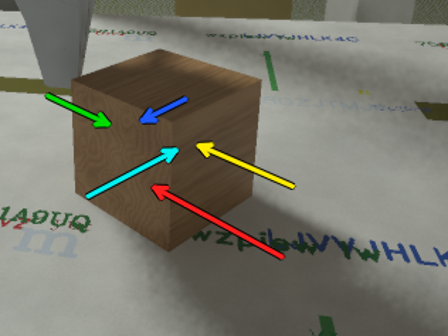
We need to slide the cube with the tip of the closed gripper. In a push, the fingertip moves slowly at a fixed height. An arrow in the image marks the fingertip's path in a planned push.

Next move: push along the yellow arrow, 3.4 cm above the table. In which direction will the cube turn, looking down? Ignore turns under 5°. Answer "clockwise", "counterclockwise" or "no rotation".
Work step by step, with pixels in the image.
The push goes from (292, 186) to (199, 145).
In the image, it goes mostly left.
The center of mass is at (163, 139). Projected to the push's height, it's at (163, 129).
The push's line passes through the center of mass.
Pushing left, through the center of mass, slides it with almost no turn.
Answer: no rotation
